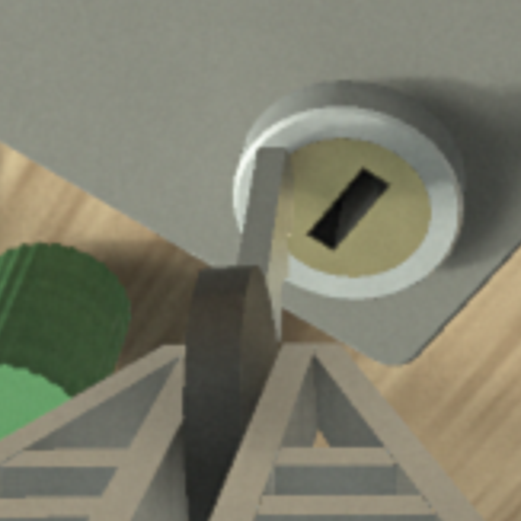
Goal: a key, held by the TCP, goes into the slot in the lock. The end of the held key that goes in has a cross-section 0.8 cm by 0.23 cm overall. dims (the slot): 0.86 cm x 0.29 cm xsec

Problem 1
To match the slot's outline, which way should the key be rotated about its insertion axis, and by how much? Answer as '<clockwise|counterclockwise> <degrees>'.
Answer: clockwise 38
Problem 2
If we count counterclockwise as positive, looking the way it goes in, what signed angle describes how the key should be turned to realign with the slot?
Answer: -38°
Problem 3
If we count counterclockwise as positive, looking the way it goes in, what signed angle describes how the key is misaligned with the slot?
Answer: 38°
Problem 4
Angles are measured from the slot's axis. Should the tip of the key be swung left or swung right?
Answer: It should be swung right.
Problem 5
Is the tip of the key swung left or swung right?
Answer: It's swung left.
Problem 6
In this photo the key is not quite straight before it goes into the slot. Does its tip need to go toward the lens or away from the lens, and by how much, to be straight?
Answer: Toward the lens, 4°
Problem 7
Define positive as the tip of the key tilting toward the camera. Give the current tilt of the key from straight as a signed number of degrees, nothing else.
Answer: -4
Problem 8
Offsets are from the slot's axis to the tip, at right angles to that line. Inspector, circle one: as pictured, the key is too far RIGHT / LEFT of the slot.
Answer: Left
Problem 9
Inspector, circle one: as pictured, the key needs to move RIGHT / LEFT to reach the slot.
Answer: Right
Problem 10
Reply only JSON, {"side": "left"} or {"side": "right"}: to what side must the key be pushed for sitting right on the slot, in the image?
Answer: {"side": "right"}
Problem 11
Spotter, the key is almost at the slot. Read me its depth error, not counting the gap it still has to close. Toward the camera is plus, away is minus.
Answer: +2 mm
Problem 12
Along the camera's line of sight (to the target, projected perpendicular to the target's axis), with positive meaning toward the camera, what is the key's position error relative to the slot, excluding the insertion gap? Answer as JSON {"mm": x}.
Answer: {"mm": 2}
